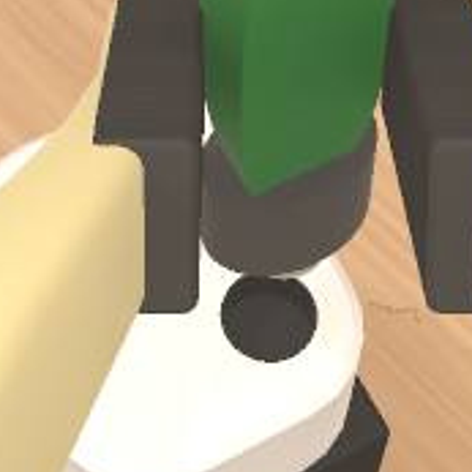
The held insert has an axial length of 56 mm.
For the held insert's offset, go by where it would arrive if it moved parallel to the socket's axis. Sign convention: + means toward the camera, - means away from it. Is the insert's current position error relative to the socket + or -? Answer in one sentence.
The error is -.

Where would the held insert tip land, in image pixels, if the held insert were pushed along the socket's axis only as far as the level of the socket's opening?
(279, 285)

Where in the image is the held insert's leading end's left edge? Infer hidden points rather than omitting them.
(244, 237)

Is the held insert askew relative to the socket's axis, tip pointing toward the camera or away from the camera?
toward

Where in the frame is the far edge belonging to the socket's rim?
(274, 271)

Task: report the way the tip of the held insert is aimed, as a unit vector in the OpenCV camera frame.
[0.00, 0.66, 0.75]

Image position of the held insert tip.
(284, 241)

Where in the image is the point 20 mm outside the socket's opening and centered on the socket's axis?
(278, 235)

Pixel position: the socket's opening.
(269, 315)

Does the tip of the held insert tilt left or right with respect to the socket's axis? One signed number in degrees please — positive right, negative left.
2

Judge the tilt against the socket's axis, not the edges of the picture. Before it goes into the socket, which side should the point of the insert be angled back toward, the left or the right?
It should be angled back toward the left.

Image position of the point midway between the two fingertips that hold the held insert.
(293, 47)
